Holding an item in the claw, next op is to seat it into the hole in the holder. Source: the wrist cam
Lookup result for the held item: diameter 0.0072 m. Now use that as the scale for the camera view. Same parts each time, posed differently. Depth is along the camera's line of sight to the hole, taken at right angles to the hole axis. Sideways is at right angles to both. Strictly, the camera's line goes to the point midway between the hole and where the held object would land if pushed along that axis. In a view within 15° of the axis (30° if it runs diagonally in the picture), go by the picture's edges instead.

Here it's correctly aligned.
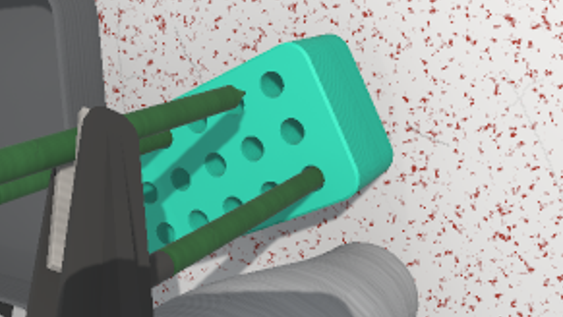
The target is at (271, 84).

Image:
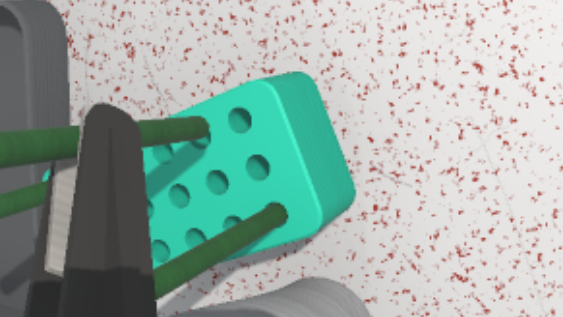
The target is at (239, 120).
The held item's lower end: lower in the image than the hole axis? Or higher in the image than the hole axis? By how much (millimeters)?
higher, 1.0 mm

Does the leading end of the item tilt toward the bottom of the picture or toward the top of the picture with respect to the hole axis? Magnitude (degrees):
down, 3.7 deg
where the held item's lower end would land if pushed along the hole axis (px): (230, 120)
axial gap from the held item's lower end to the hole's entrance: 14.1 mm

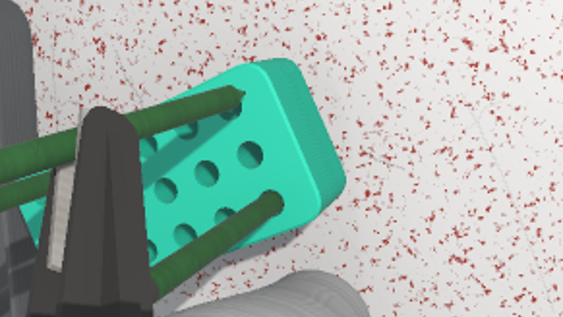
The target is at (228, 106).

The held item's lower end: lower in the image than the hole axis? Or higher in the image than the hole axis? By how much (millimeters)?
higher, 2.8 mm

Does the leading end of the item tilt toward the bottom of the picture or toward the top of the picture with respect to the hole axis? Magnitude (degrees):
up, 0.8 deg
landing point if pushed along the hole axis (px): (250, 91)
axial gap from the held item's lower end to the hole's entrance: 4.5 mm

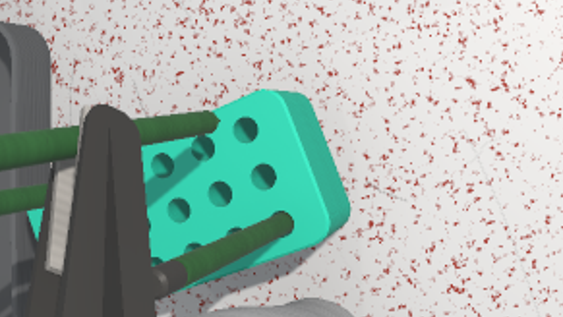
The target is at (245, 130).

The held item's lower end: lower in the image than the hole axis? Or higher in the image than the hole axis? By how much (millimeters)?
higher, 3.5 mm

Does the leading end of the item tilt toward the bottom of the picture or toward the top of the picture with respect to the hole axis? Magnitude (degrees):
up, 2.7 deg
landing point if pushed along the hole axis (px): (237, 119)
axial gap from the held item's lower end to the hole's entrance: 16.3 mm

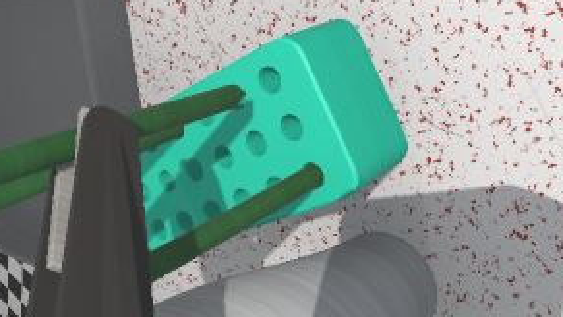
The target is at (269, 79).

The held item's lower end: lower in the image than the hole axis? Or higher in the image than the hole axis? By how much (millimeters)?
lower, 0.9 mm

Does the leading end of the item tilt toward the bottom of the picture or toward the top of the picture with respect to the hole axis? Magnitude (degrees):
down, 2.3 deg
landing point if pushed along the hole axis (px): (268, 83)
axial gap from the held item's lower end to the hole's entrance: 11.9 mm

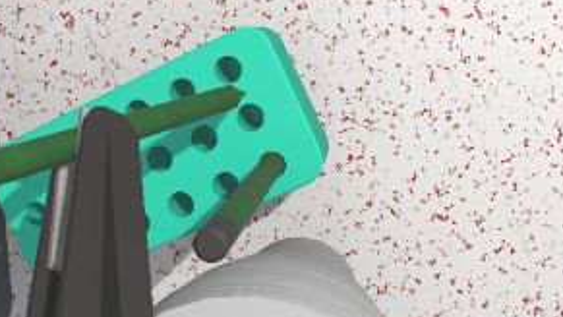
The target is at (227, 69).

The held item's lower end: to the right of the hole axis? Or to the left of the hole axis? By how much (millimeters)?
right, 6.8 mm

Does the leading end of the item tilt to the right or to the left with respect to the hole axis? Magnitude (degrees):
right, 20.1 deg
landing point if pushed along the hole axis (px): (248, 90)

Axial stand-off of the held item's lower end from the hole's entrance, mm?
Can't tell exactly from nearly end-on: about 0 to 12 mm. A look from the side would settle it.

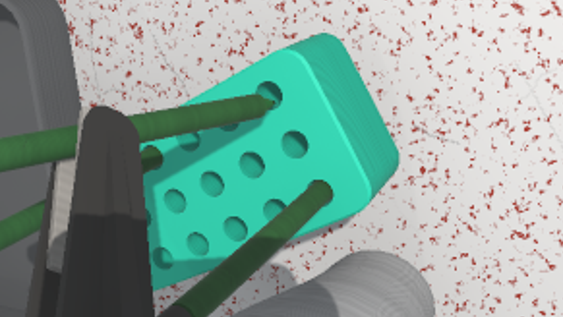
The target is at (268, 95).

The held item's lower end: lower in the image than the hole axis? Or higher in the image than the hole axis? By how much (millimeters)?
lower, 2.7 mm

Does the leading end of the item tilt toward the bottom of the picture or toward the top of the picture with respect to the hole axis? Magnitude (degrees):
down, 10.7 deg
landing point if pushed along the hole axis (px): (277, 101)
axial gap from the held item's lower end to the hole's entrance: 1.5 mm

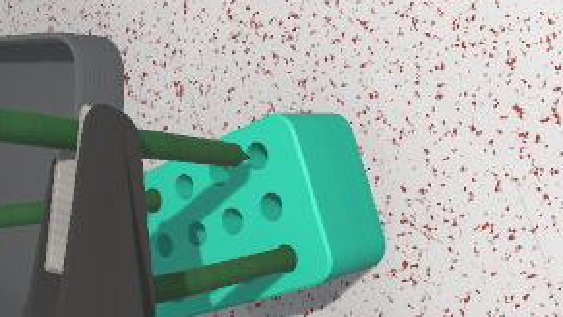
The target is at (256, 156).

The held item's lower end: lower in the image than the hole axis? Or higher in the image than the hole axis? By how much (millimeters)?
lower, 0.2 mm

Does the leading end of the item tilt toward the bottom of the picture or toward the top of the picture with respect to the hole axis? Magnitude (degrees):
down, 5.8 deg
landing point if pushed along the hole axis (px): (260, 156)
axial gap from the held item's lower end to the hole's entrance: 5.9 mm
